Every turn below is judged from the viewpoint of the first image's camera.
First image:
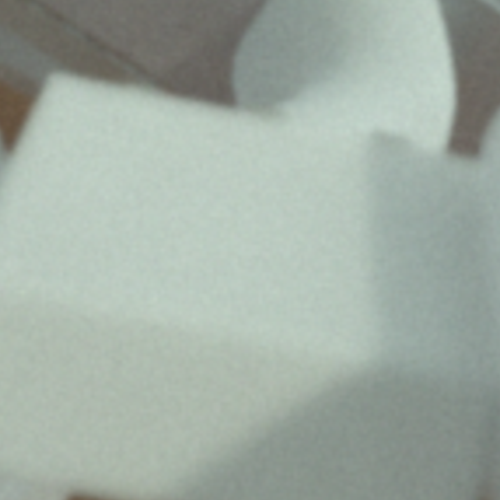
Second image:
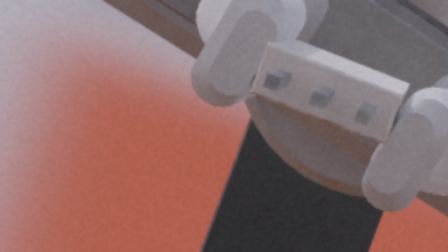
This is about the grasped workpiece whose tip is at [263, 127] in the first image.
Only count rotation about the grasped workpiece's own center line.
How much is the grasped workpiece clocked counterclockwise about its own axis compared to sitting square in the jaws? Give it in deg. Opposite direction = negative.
-12

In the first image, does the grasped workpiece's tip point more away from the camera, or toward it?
Away
